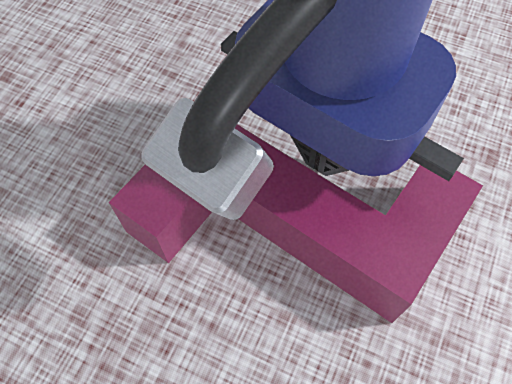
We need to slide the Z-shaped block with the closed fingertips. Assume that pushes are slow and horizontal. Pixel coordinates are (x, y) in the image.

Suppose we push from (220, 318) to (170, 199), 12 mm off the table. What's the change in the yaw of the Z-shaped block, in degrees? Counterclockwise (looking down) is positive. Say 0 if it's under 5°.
-23
